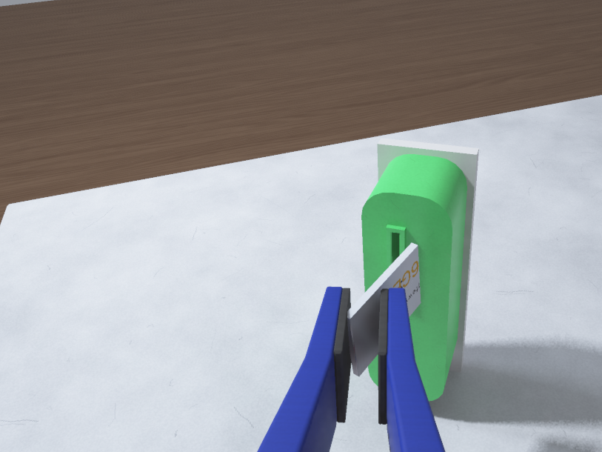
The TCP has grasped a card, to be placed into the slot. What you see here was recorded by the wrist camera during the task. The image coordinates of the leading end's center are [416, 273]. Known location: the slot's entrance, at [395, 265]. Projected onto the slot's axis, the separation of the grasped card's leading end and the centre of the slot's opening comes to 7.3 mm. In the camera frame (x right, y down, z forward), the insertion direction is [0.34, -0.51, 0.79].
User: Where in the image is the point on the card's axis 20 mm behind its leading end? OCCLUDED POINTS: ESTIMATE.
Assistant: [377, 318]

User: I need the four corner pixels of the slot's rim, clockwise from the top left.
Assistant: [391, 232], [399, 234], [399, 295], [392, 294]

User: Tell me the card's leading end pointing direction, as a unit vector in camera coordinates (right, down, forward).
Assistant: [0.61, -0.54, 0.58]

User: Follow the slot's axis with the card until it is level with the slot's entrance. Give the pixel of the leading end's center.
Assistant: [422, 258]

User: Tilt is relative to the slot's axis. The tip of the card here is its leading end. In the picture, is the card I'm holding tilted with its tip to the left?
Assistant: No

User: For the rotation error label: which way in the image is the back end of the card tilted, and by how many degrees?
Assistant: Left, 16°

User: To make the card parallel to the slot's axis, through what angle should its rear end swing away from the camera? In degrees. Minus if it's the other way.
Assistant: -13

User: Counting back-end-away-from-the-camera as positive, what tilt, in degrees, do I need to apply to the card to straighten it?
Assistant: -13 degrees

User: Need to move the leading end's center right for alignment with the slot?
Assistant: No

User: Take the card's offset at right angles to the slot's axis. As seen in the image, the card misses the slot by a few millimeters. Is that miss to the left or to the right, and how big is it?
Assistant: To the right, 7 mm

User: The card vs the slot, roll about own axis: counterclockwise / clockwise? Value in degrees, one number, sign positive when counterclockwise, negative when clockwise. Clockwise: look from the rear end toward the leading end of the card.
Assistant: 0

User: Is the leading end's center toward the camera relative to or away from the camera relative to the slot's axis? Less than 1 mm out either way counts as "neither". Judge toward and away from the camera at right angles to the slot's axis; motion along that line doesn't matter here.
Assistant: Toward

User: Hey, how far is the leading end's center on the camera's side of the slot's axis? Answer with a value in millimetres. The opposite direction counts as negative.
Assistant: 7
